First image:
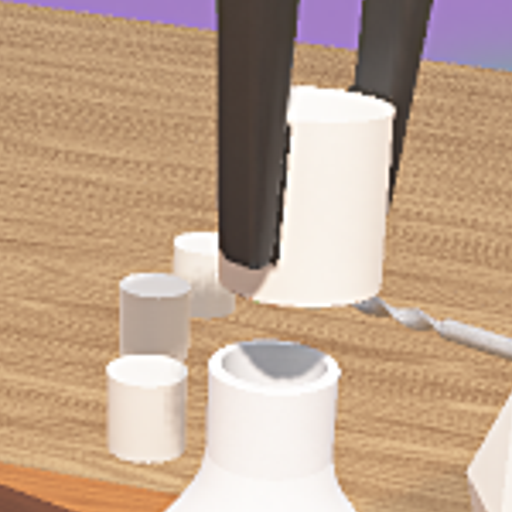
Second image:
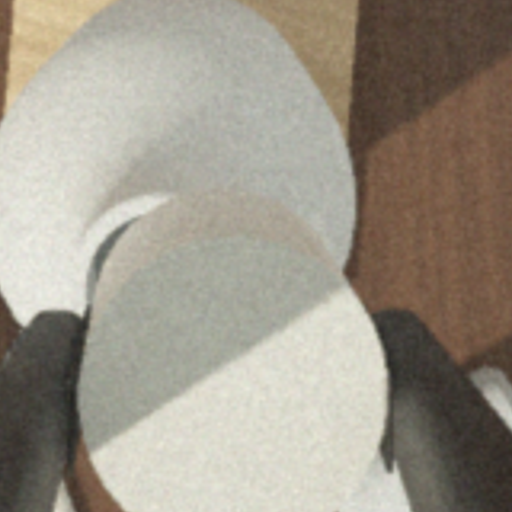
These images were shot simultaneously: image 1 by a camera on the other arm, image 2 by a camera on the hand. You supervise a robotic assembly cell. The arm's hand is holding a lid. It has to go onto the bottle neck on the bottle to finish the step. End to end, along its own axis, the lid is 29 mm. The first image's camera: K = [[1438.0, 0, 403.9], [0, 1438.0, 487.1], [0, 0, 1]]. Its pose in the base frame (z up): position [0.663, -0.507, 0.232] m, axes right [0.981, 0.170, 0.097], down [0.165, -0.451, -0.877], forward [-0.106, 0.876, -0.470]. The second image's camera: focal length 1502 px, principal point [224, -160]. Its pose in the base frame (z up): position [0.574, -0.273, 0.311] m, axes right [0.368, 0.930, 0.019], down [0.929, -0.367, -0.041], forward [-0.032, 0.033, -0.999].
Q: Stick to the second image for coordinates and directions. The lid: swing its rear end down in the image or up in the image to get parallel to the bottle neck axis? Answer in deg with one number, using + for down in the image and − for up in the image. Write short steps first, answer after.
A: Leading end at [219, 315]
20 mm back along its center line: [228, 365]
If it were straight, that would be at [223, 374]
The difference has a component of 8.7 px up in the image
At about 10.89 px/mm, that's 8.7 / 10.89 = 0.8 mm
Its rear end leans asin(0.8 / 20) = 2° that way, so its leading end points down in the image
Answer: +2

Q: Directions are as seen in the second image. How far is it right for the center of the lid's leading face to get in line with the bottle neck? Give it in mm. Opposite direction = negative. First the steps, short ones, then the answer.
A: Leading end at [219, 315], bottle neck at [161, 289]
Gap along the axis ≈ 12.7 mm
Pushed straight on, it lands at [218, 285]
Its miss has a component of 56.3 px right
Scale that way ≈ 8.72 px/mm
Offset = 56.3 / 8.72 = 6.5 mm
Answer: -6.5
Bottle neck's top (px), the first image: [274, 364]
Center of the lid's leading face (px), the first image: [299, 281]
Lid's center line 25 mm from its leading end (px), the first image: [306, 129]
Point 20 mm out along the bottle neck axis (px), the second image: [157, 340]
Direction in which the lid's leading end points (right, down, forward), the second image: [-0.04, 0.08, 1.00]
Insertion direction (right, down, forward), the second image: [-0.02, 0.04, 1.00]
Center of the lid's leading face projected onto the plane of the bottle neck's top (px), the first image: [295, 352]

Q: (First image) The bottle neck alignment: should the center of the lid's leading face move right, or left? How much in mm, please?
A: Left, 3.3 mm

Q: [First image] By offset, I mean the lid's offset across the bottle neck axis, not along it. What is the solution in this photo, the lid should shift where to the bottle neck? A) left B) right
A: A
